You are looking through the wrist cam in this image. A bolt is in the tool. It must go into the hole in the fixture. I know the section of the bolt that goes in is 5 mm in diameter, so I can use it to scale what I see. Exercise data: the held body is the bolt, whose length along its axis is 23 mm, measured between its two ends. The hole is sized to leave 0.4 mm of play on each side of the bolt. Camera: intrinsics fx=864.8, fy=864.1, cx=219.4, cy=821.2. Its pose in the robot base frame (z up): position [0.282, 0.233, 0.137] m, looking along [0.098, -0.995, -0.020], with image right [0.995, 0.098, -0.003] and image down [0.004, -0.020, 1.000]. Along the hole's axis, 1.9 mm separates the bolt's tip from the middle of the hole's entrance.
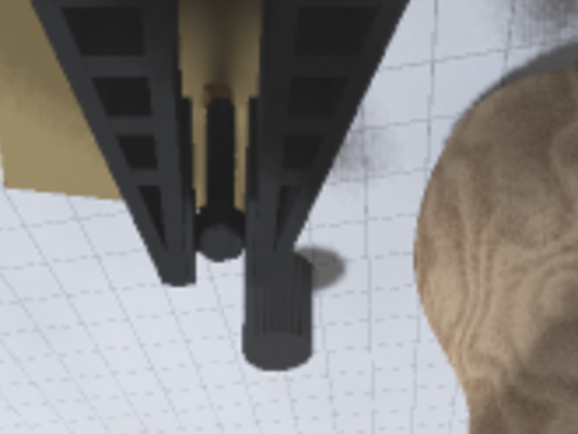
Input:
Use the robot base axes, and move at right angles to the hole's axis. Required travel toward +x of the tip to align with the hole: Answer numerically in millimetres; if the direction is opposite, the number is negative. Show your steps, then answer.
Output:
Move to the right ≈ -0.7 mm, along [1.00, 0.09, 0.00]
Move further from the camera ≈ -0.1 mm, along [0.09, -1.00, 0.00]
x: -0.7 × 1.0 + -0.1 × 0.09 = -0.7 mm
Final answer: -0.7
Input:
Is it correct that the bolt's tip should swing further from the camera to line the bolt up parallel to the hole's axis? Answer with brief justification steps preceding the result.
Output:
Tip at x=220, y=109
20 mm back along its center line: x=219, y=226
If it were straight, that would be at x=220, y=231
The difference has a component of 4.2 px nearer to the camera
At about 4.38 px/mm, that's 4.2 / 4.38 = 1.0 mm
Its back end leans asin(1.0 / 20) = 3° that way, so its tip points further from the camera
Final answer: no
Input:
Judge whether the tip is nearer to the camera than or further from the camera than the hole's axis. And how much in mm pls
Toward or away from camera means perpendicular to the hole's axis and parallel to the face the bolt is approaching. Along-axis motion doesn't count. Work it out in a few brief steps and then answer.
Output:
Tip at x=220, y=109, hole at x=216, y=97
Gap along the axis ≈ 1.9 mm
Pushed straight in, it lands at x=220, y=97
Its miss has a component of 0.5 px further from the camera
Scale that way ≈ 5.29 px/mm
Offset = 0.5 / 5.29 = 0.1 mm
Final answer: 0.1 mm further
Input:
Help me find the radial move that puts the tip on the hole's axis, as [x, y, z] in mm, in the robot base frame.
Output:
[-0.7, 0.0, 0.0]
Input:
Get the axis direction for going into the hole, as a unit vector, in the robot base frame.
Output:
[0.00, 0.00, -1.00]
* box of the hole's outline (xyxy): [198, 81, 234, 112]
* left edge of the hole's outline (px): x=198, y=97
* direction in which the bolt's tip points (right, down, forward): [0.01, -1.00, 0.07]
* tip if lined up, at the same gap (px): x=216, y=109
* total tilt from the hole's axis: 3°
